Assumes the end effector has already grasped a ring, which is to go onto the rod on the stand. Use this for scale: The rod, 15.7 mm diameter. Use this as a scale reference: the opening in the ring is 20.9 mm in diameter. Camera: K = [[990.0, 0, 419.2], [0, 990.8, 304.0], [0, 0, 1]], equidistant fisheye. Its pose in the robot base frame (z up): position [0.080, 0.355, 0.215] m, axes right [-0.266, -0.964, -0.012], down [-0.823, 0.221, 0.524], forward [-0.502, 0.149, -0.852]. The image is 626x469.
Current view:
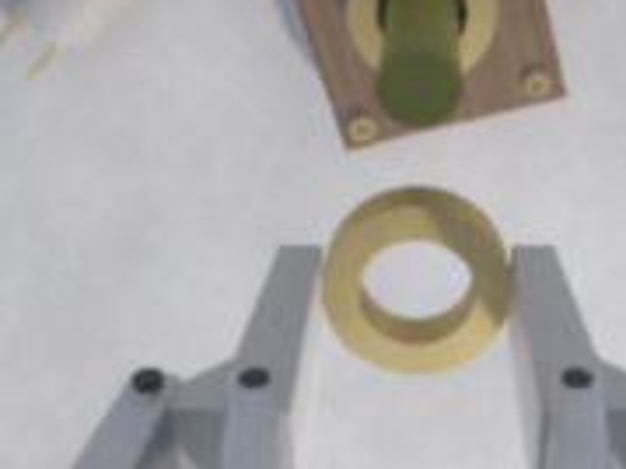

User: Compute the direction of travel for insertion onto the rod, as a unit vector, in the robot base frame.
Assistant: [0.00, 0.00, -1.00]

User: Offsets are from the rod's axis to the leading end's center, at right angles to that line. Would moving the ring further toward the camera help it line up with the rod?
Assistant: Yes

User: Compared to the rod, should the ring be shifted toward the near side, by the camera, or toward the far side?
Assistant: Toward the near side, 33.2 mm.

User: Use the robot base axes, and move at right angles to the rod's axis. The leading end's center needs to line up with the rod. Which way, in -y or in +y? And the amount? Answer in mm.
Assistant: -y, 9.1 mm

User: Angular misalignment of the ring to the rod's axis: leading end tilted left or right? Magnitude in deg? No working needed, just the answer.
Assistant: Left, 1°

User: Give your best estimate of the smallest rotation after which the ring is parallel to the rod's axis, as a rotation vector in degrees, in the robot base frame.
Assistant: [-1, -3, 0]

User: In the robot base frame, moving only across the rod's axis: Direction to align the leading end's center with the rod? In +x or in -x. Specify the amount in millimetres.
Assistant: +x, 32.0 mm
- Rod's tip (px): (418, 89)
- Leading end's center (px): (416, 269)
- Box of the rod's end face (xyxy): [380, 53, 457, 125]
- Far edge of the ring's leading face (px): (414, 347)
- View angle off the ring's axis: 27°
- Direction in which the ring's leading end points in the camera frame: [0.00, -0.48, 0.88]
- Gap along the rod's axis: 5.5 mm
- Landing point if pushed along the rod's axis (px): (417, 255)
